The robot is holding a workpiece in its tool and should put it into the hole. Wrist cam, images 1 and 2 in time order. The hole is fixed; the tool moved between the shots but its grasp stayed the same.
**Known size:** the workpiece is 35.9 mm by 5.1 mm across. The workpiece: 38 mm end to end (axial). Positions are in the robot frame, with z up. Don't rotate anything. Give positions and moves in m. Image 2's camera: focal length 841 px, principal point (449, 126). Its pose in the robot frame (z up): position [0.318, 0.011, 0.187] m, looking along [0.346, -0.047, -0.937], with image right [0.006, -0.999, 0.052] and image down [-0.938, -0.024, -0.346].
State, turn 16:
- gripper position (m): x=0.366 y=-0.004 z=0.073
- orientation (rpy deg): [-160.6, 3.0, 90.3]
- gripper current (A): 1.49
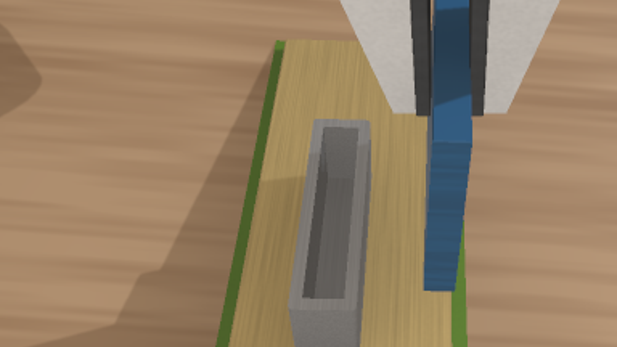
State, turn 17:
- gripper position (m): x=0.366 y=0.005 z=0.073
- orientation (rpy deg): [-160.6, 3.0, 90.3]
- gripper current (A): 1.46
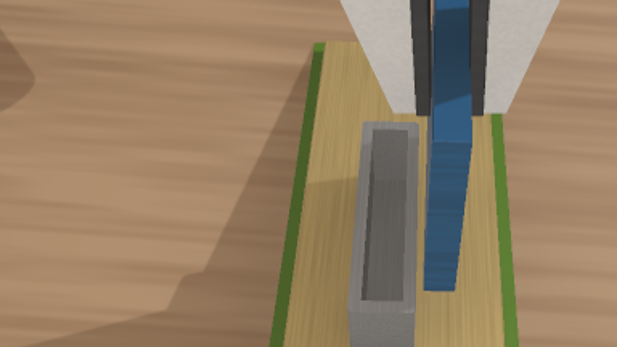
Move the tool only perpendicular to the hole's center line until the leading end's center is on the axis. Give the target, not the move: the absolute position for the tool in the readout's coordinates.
x=0.366 y=0.014 z=0.073

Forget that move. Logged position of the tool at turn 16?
x=0.366 y=-0.004 z=0.073

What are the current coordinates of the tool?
x=0.366 y=0.005 z=0.073
